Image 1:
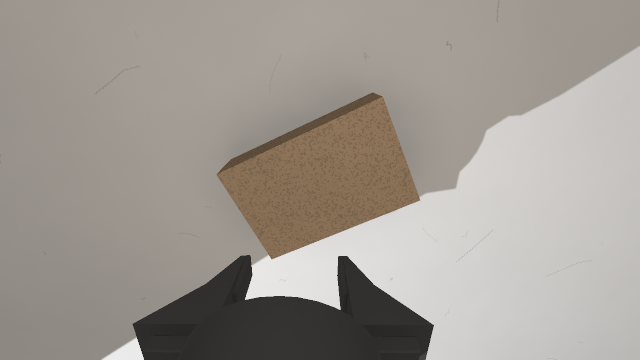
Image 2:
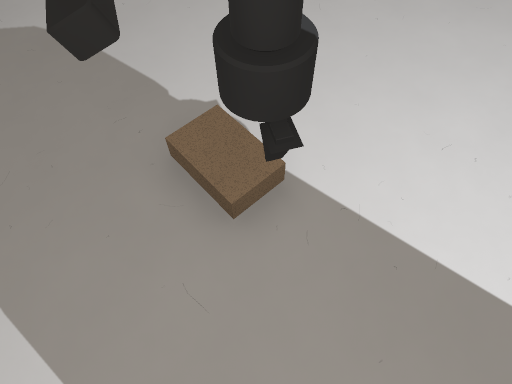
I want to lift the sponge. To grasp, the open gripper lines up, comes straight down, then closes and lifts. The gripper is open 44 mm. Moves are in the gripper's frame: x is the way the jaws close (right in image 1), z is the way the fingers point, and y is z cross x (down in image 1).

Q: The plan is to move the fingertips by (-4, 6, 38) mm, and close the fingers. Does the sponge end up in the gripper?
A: No.

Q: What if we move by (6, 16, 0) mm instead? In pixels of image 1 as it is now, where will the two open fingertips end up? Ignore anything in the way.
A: (264, 288) and (347, 289)

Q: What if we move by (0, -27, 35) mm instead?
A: (261, 188) and (335, 189)

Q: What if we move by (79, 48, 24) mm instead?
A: (384, 300) and (450, 300)

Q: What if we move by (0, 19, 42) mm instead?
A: (267, 246) and (332, 246)
